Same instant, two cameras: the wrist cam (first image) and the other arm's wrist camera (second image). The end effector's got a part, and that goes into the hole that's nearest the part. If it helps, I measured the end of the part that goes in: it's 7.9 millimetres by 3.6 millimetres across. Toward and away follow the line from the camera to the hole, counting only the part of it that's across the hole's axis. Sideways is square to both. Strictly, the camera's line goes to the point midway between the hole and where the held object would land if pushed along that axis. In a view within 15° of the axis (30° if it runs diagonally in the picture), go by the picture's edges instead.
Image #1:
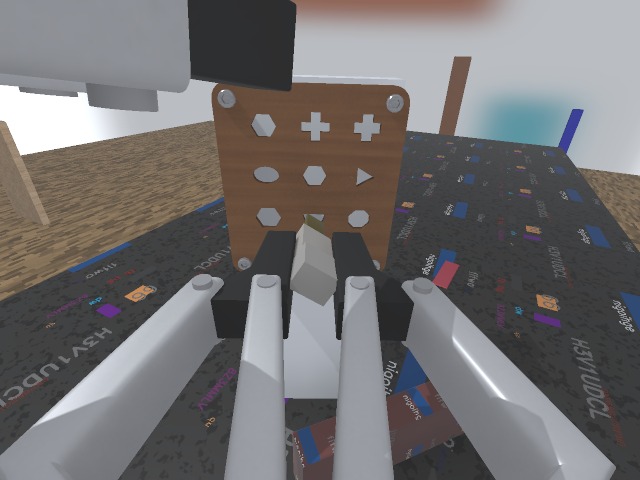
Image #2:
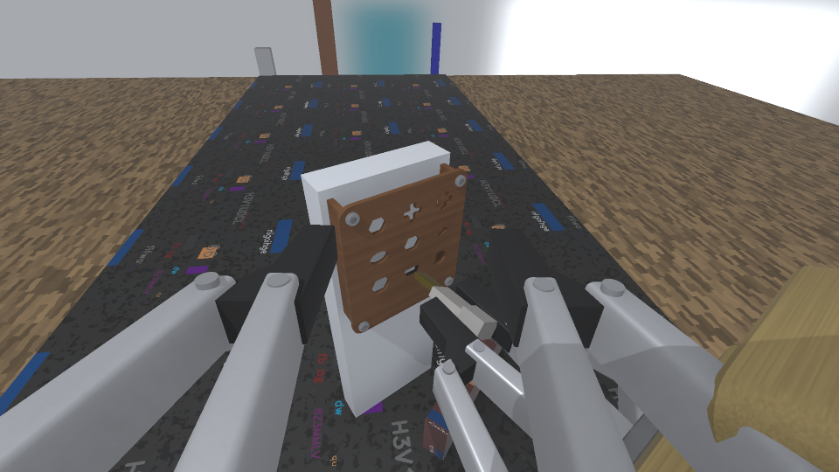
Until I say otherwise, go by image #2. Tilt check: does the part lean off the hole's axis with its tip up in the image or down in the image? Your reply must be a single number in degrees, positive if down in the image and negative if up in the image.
+3.8
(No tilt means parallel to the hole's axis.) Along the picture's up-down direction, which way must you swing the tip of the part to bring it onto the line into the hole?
Upward
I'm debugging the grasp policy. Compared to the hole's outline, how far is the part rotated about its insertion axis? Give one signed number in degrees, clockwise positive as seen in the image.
31.7°
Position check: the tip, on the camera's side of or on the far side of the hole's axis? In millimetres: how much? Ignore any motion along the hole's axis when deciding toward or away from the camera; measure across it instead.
Camera's side, 1.8 mm
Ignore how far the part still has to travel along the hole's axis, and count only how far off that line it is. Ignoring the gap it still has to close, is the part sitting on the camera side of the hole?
Yes
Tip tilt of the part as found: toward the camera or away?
As found, the tip is tilted 4.4° away from the camera.
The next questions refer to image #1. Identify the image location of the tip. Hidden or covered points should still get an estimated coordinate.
[313, 221]
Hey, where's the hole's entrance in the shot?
[313, 219]
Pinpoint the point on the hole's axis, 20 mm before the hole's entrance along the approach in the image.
[313, 243]
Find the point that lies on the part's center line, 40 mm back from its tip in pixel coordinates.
[314, 271]
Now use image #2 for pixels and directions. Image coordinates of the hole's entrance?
[411, 270]
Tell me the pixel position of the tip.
[418, 275]
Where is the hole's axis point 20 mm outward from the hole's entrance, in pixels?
[435, 294]
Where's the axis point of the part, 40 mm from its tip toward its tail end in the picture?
[475, 321]
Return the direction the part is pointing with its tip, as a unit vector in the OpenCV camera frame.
[-0.61, -0.42, 0.68]
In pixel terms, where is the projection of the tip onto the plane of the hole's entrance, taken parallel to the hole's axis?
[411, 268]
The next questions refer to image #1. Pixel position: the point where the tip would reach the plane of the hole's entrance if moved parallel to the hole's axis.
[313, 214]
